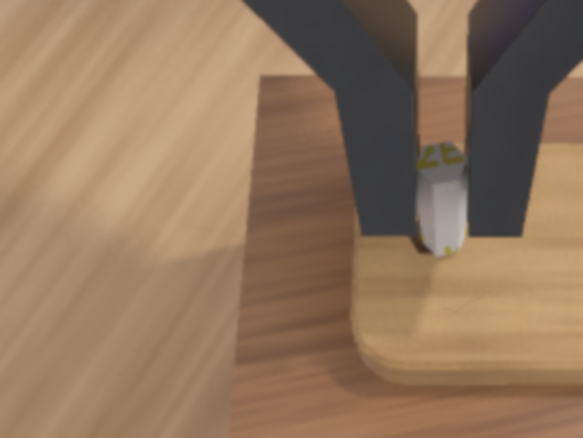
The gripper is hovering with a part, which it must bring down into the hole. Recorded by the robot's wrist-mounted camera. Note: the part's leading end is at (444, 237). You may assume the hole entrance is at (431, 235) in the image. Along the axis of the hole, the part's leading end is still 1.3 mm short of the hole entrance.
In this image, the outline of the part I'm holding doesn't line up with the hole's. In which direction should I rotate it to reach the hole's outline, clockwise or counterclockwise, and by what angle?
Clockwise, 11°.
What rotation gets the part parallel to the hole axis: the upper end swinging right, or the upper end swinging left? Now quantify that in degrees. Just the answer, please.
right, 1°
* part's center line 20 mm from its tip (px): (442, 176)
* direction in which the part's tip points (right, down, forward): [-0.01, 0.36, 0.93]
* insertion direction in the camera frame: [-0.02, 0.36, 0.93]
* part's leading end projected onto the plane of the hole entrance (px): (444, 240)
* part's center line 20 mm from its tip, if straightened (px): (443, 176)
